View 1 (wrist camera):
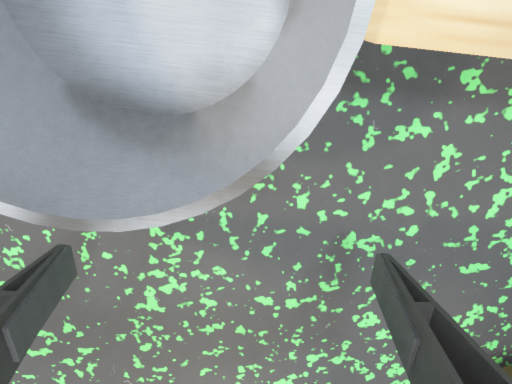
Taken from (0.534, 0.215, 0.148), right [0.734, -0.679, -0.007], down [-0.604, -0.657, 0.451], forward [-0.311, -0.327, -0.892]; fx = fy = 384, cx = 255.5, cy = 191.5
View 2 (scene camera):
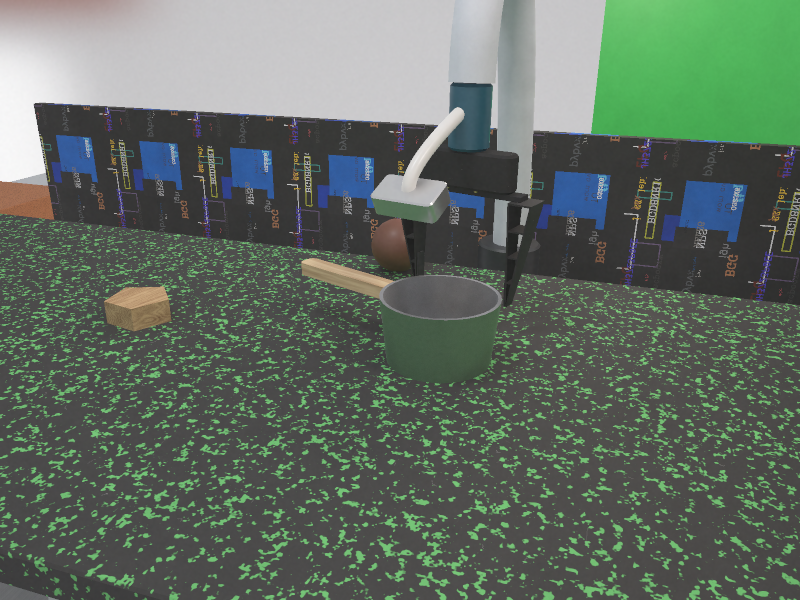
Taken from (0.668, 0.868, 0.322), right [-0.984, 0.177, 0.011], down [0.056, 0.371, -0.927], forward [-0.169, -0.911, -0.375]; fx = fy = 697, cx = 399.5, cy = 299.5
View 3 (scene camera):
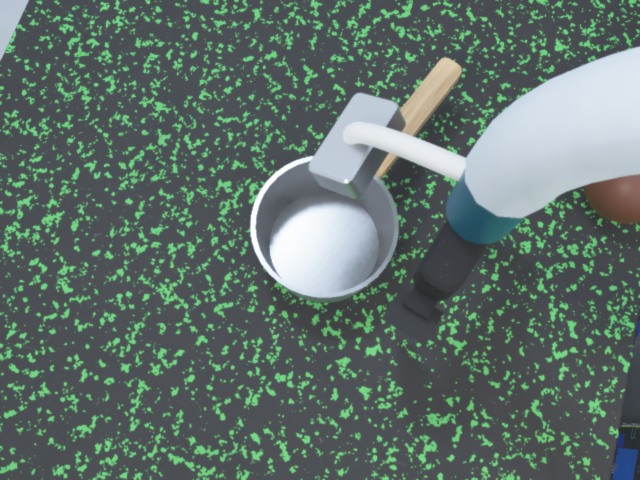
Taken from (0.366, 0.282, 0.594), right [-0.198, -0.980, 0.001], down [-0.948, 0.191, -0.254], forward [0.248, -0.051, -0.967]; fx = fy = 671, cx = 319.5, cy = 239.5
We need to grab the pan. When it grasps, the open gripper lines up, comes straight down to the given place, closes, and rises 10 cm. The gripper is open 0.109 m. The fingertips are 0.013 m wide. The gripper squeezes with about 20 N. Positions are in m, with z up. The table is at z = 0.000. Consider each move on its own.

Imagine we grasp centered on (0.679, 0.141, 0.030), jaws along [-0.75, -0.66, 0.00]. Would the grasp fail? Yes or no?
Yes

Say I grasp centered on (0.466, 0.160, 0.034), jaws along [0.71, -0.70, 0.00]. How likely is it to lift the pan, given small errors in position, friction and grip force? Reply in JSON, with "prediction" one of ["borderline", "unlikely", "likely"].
{"prediction": "unlikely"}

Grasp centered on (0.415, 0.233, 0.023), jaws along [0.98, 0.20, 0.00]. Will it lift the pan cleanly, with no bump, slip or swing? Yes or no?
Yes

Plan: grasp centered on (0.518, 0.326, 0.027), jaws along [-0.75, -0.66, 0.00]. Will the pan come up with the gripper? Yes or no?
No

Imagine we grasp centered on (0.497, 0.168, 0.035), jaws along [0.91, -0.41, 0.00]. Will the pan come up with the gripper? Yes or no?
No

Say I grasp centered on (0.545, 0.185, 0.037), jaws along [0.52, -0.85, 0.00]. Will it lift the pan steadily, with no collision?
Yes.

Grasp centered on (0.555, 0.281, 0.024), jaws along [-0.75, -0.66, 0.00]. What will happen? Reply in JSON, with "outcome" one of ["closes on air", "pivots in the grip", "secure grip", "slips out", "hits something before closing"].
{"outcome": "secure grip"}

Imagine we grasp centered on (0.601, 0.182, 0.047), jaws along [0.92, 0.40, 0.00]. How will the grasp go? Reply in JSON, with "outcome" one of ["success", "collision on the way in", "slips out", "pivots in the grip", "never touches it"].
{"outcome": "pivots in the grip"}
